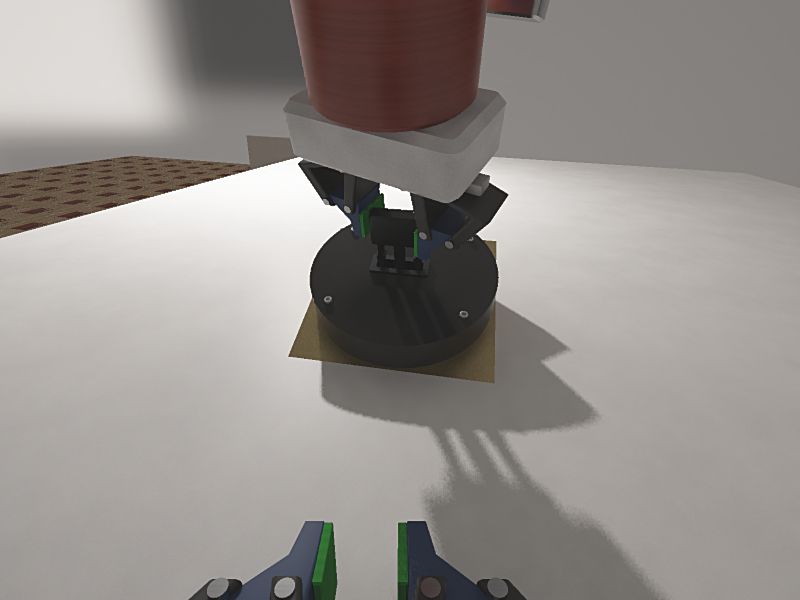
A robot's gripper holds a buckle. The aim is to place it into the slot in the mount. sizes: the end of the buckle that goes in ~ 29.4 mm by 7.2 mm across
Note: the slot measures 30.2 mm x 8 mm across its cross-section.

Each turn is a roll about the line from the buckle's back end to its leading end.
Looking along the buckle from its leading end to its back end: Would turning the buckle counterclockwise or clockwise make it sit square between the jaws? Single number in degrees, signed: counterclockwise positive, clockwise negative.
21

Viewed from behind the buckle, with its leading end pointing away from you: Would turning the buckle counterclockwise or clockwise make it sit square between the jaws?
Clockwise
